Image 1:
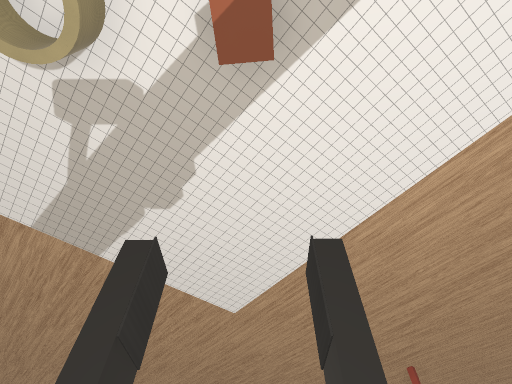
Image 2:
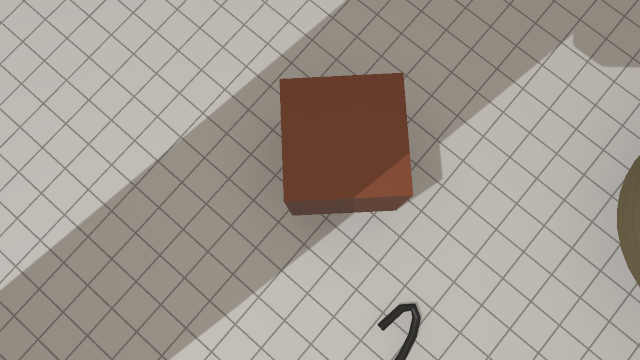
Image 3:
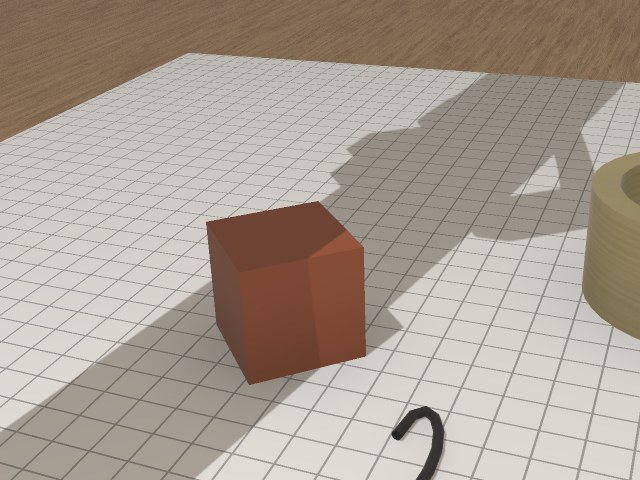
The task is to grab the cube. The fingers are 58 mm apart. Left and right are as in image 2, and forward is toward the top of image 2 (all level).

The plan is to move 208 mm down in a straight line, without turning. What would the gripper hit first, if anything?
Nothing
